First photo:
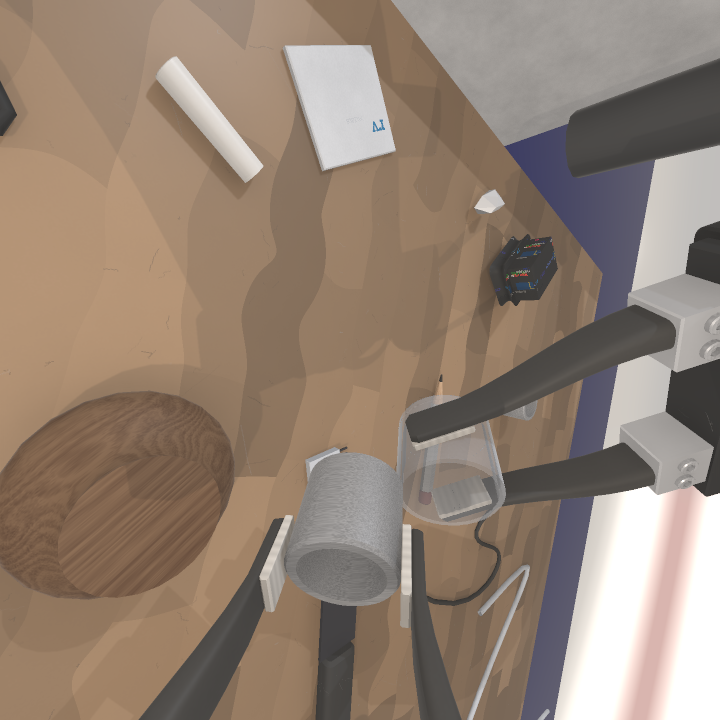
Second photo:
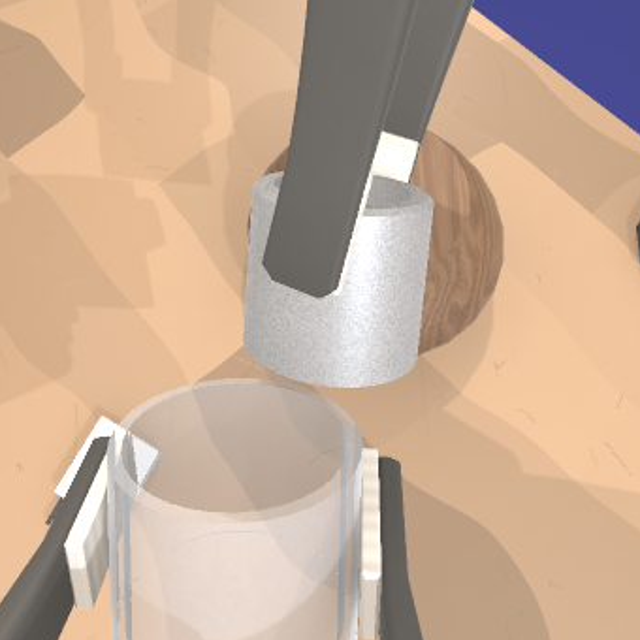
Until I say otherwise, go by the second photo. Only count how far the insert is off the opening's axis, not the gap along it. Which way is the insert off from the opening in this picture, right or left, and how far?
Right, 13.5 mm
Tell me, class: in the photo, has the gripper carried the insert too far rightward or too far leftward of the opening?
It has carried it too far rightward.
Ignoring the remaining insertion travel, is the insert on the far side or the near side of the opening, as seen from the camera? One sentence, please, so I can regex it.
It is on the far side.
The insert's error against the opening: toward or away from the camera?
Away
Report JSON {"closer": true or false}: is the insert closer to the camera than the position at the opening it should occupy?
{"closer": false}
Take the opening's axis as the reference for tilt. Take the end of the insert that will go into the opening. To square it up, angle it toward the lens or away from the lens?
Toward the lens
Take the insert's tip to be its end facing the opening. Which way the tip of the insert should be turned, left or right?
It should be turned to the right.
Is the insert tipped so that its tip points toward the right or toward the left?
Its tip points toward the left.
